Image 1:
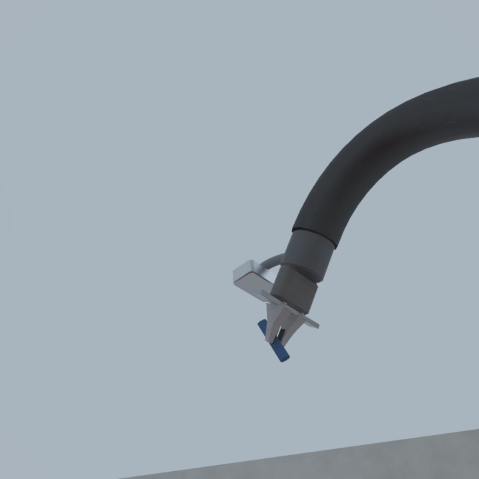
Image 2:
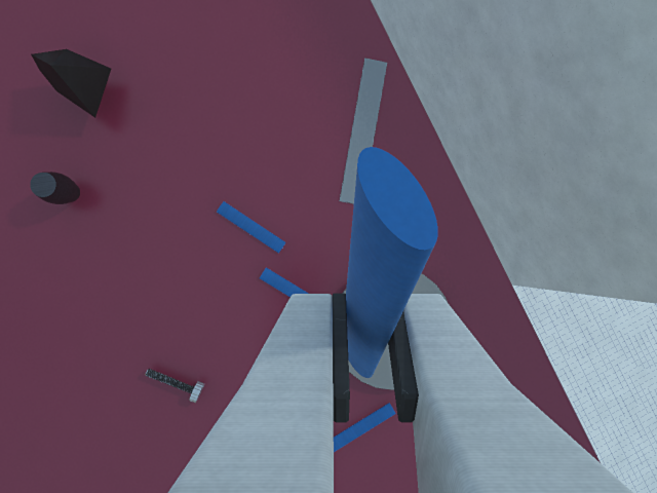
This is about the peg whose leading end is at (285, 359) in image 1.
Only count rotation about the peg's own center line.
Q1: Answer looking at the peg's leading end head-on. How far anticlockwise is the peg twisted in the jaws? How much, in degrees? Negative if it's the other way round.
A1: -26
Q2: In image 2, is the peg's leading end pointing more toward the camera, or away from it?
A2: Away
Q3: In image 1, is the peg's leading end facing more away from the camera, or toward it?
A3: Toward
